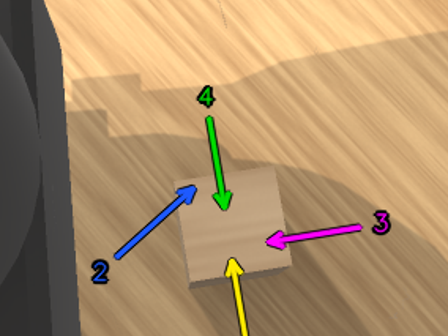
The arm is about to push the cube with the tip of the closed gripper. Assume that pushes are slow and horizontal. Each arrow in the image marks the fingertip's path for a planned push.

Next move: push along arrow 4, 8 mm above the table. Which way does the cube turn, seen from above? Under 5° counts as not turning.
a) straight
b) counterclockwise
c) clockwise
a
